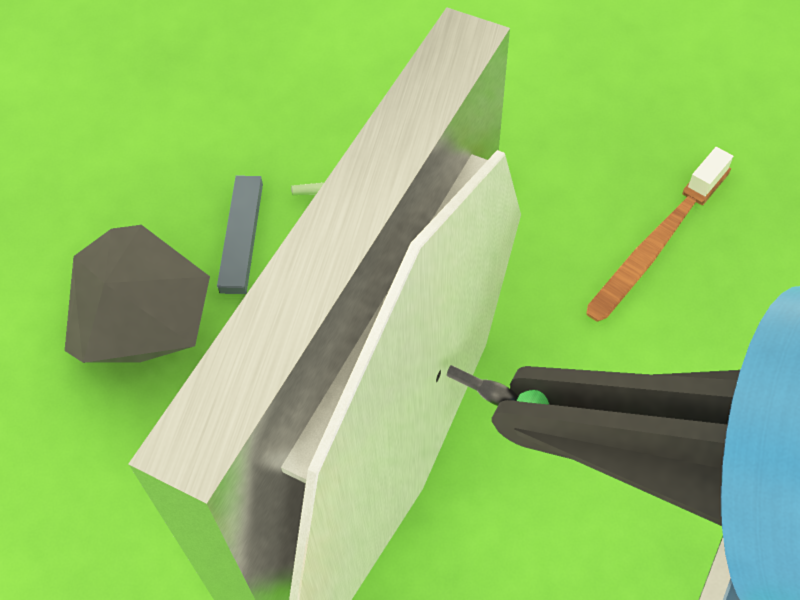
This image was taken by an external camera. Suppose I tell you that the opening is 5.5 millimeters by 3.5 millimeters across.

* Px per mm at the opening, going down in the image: 3.1

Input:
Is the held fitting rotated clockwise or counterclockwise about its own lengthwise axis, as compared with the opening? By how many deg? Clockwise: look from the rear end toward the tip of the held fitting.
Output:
Can't tell exactly from this view: somewhere between 21 degrees clockwise and 9 degrees counterclockwise. I'd look again from closer, or from another side.
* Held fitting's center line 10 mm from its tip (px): (477, 384)

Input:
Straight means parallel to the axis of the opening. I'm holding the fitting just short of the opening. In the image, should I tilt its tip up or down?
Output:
Down

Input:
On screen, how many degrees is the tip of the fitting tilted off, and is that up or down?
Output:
2°, up

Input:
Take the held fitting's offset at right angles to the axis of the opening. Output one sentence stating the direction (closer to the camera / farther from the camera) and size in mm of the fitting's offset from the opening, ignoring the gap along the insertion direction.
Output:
The fitting is 7 mm closer to the camera.

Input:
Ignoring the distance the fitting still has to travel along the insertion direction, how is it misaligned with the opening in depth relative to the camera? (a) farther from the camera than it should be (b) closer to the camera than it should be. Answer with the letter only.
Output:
b
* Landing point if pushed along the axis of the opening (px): (437, 365)

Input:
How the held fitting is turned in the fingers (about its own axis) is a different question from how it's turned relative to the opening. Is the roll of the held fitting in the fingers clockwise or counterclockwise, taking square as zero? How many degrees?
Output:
Can't tell exactly from this view: probably between 9 degrees clockwise and 22 degrees counterclockwise. I'd look again from closer, or from another side.
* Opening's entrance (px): (438, 376)
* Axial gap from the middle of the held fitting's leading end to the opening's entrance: 4 mm

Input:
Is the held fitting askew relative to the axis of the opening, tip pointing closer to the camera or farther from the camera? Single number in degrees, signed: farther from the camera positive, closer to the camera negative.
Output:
-2

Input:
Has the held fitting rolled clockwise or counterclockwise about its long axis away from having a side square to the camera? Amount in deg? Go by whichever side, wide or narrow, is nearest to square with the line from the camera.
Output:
Unclear from this view: probably between 41 degrees clockwise and 11 degrees clockwise. A closer look or another angle would help.
